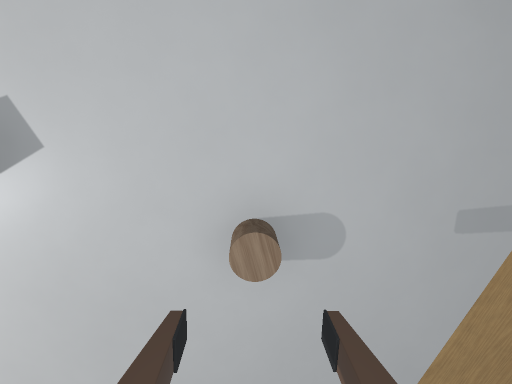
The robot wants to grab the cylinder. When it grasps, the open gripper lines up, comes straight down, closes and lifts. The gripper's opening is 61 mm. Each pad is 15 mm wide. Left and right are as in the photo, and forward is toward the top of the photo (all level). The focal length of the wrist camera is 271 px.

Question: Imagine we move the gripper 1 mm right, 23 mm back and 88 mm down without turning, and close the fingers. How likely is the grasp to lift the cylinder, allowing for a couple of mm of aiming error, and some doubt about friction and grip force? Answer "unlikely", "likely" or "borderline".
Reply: unlikely

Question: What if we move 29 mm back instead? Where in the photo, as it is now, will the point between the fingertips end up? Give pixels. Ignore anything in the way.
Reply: [255, 377]

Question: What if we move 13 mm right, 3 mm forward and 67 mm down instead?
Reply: [271, 255]

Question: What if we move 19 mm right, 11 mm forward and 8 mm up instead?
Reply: [302, 313]

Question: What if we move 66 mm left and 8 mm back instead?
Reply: [107, 343]

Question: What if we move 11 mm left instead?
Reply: [230, 324]

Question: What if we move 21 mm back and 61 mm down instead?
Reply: [252, 291]
